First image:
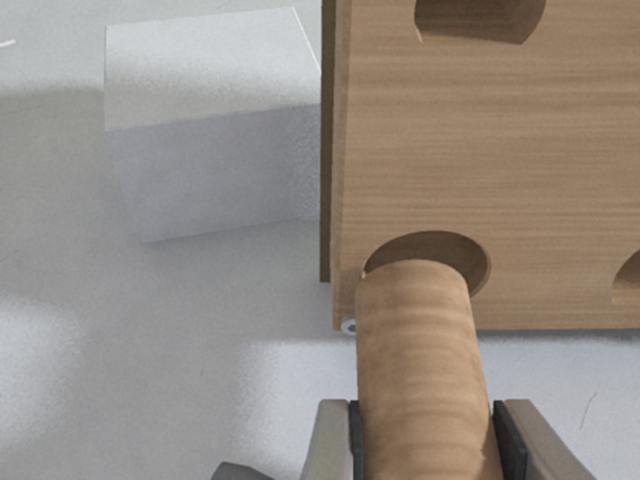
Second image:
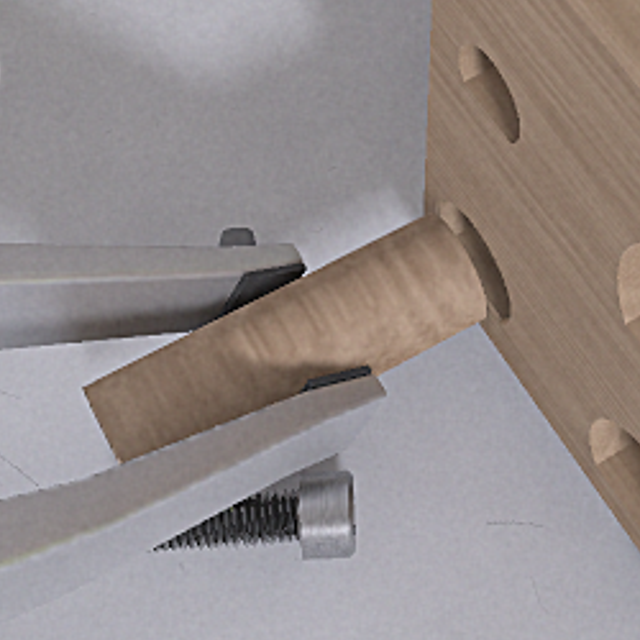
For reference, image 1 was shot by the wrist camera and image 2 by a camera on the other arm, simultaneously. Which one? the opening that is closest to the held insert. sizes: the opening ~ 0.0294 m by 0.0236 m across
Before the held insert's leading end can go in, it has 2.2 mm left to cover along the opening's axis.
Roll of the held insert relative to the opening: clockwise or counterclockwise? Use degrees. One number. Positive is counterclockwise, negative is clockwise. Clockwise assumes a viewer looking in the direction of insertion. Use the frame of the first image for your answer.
1
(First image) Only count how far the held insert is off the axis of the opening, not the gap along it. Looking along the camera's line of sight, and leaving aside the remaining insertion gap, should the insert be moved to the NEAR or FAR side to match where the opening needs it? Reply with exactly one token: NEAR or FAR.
NEAR
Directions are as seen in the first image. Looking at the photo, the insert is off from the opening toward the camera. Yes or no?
No
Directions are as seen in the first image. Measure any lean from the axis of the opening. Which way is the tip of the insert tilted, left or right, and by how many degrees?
Right, 2 degrees
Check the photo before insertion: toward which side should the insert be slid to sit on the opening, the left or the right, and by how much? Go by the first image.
The right, 4.1 mm
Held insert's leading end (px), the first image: (410, 295)
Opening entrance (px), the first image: (424, 275)
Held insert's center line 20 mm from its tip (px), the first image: (418, 370)
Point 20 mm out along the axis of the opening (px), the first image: (437, 348)
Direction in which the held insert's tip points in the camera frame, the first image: [0.01, -0.73, 0.69]
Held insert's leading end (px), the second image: (455, 266)
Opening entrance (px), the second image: (472, 261)
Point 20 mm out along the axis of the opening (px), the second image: (394, 304)
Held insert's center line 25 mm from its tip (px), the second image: (357, 317)
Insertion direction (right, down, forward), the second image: [0.84, -0.44, 0.32]
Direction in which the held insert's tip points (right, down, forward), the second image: [0.85, -0.42, 0.31]
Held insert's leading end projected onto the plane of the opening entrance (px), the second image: (463, 261)
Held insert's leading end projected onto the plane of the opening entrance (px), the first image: (409, 288)
